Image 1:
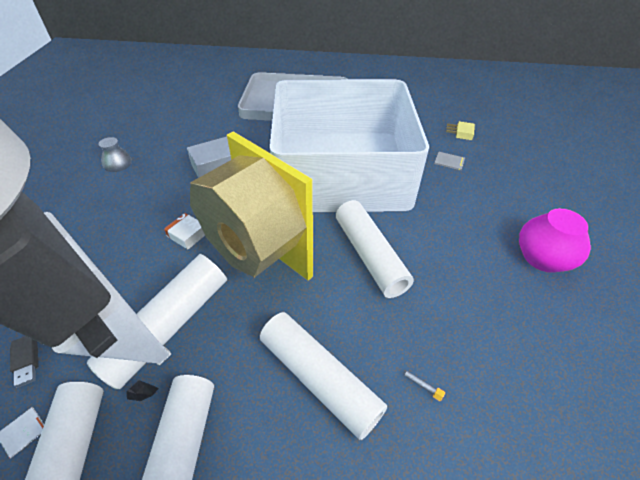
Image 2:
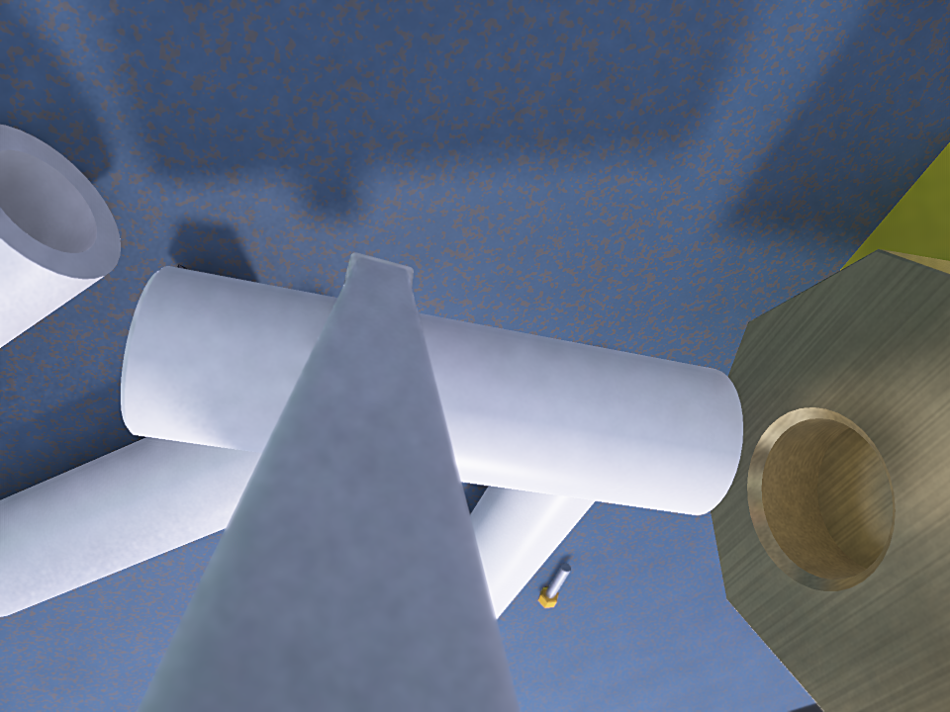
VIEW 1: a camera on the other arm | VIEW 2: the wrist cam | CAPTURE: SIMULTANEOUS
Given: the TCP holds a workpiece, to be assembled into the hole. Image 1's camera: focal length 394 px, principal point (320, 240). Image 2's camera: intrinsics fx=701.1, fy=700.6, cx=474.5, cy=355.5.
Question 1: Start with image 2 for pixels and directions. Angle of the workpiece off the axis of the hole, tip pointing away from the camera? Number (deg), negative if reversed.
-9
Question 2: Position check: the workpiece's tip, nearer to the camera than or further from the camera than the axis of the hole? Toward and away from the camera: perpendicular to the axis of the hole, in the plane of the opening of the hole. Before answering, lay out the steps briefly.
Image 2: tip at (699, 440), hole at (812, 497)
Image 1: tip at (213, 267), hole at (231, 241)
Let g be the gap along the axis, d the offset away from image 2's camera, and s the offset downward in image 2
s ≈ -10.5 mm
In image 2 it looks 18.5 mm out along the axis: 0.68 g + 0.73 d + 0.04 s = 18.5
In image 1 it looks 22.1 mm out along the axis: 0.94 g - 0.03 d - 0.34 s = 22.1
Solving: g = 19.9 mm, d = 7.3 mm
Answer: further
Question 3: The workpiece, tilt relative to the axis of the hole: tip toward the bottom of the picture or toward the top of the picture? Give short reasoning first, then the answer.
Tip at (699, 440)
50 mm back along its center line: (446, 398)
If it were straight, that would be at (455, 433)
The difference has a component of 38.2 px toward the top of the picture
At about 5.81 px/mm, that's 38.2 / 5.81 = 6.6 mm
Its rear end leans asin(6.6 / 50) = 8° that way, so its tip points toward the bottom of the picture
Answer: down
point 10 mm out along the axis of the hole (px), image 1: (220, 248)
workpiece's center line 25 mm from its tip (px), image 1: (188, 291)
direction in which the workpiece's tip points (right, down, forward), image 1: [0.63, -0.69, 0.37]
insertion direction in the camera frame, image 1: [0.68, -0.54, 0.50]
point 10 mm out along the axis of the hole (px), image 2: (771, 497)
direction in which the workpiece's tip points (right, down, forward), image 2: [0.97, 0.17, 0.19]
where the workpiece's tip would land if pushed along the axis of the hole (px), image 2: (779, 442)
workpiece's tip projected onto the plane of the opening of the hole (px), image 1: (234, 252)
